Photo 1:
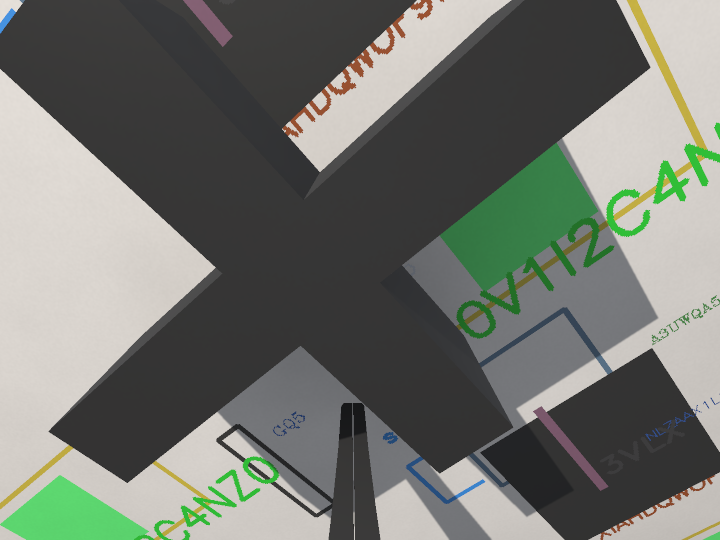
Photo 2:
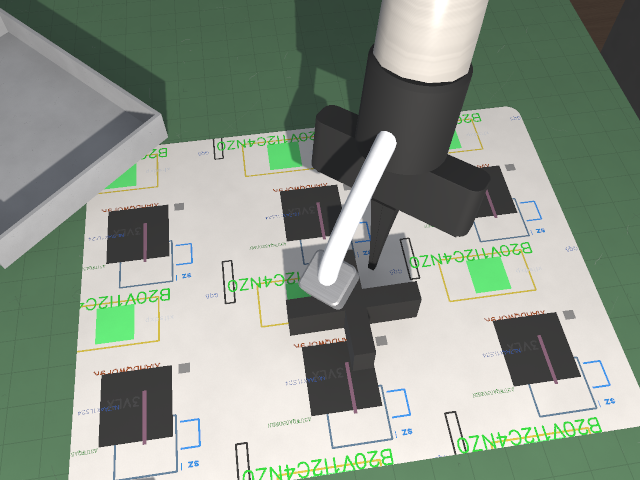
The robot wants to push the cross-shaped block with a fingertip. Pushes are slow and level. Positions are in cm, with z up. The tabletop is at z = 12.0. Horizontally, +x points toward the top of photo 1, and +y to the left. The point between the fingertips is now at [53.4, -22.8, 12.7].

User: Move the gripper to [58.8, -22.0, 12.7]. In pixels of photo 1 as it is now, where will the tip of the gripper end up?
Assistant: [312, 200]

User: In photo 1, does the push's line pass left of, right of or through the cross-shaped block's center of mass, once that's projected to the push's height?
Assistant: Through it

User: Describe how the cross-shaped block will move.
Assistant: It slides along with almost no turn.

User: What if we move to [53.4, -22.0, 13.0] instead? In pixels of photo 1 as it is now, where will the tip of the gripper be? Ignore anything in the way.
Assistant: [321, 416]

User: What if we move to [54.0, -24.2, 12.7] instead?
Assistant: [404, 387]
